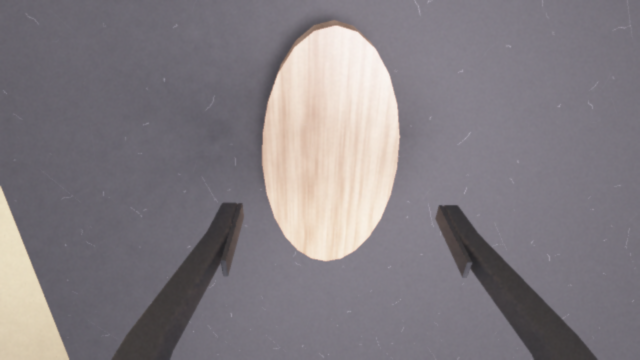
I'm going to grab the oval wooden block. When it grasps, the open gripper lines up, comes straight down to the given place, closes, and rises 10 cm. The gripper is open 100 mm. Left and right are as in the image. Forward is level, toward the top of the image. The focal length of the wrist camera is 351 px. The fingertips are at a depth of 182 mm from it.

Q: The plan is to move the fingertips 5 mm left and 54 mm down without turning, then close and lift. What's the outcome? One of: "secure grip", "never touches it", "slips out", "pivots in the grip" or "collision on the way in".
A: secure grip

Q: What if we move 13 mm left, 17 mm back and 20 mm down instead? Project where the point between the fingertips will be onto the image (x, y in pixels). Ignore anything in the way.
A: [314, 213]

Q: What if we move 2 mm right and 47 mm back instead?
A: [340, 273]
